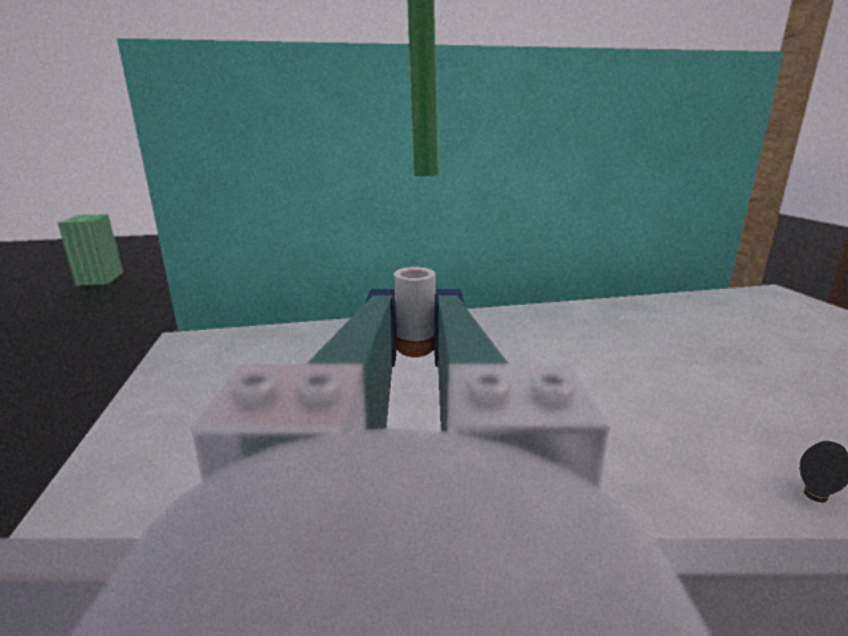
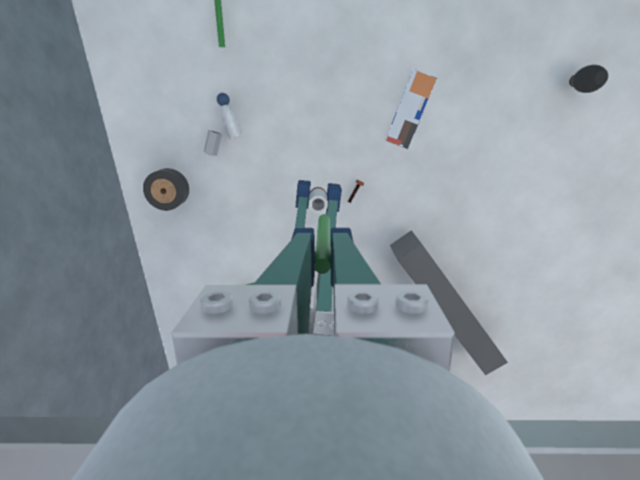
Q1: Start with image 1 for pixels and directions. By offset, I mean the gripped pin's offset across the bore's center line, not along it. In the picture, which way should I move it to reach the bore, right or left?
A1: left
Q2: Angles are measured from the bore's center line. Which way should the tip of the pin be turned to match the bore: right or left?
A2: Left
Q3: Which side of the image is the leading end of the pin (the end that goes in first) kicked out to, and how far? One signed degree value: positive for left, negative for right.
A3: -1.9°
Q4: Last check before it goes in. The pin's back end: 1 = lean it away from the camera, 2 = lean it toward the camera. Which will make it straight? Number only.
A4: 2
